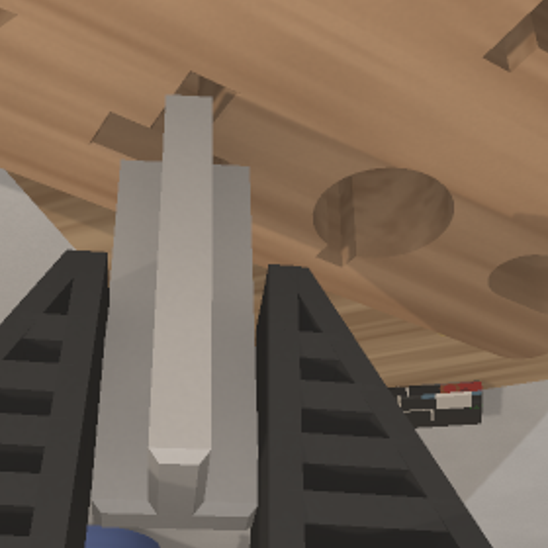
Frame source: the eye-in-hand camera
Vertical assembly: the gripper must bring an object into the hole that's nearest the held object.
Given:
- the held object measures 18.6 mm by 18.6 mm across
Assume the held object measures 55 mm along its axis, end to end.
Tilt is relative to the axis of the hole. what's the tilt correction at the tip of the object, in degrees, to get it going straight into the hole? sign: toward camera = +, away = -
+2.7°
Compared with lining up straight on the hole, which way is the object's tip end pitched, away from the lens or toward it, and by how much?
Away from the lens, 2.7°
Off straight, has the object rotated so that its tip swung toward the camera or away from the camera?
Away from the camera
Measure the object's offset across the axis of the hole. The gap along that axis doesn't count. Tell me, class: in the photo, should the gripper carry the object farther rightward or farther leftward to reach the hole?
It should carry it farther leftward.
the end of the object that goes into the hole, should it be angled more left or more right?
right
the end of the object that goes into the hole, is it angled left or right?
left
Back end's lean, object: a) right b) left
a
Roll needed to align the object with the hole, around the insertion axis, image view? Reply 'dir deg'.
cw 25.6
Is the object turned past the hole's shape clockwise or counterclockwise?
counterclockwise
